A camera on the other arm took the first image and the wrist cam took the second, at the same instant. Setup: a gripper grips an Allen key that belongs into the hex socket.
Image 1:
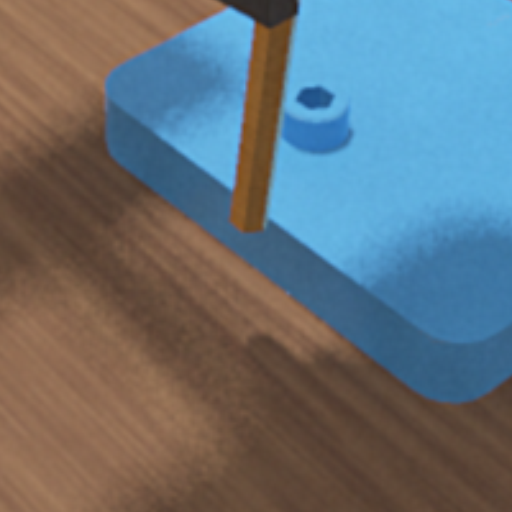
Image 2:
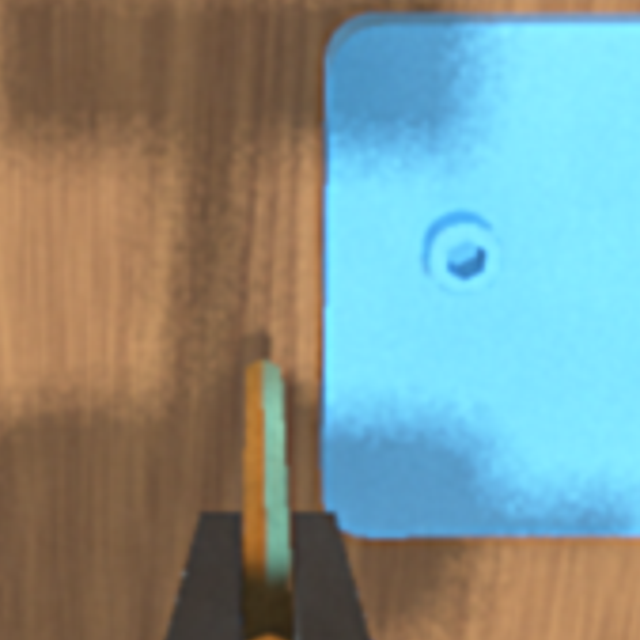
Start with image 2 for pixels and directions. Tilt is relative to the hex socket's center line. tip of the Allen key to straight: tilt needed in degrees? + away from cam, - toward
+6°
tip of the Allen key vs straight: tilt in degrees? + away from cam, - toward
-6°
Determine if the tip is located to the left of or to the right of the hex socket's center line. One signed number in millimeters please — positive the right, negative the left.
-31.7
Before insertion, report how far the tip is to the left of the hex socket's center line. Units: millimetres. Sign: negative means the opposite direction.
31.7
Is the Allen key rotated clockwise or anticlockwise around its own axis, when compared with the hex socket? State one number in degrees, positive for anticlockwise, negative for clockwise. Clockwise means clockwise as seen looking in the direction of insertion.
0
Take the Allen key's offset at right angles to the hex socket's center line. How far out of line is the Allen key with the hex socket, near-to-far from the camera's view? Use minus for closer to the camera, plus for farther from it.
+9.7 mm
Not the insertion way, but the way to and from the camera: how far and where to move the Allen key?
9.7 mm closer to the camera
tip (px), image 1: (248, 221)
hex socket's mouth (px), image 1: (315, 97)
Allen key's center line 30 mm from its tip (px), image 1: (270, 58)
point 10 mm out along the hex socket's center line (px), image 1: (318, 45)
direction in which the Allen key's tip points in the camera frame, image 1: [-0.07, 0.68, 0.73]
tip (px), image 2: (263, 374)
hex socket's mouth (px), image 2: (466, 260)
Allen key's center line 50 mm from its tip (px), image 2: (267, 626)
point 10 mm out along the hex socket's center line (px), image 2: (478, 286)
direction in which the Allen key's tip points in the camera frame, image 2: [-0.01, -0.38, 0.92]
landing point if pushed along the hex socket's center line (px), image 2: (263, 366)
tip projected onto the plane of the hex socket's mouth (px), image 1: (248, 235)
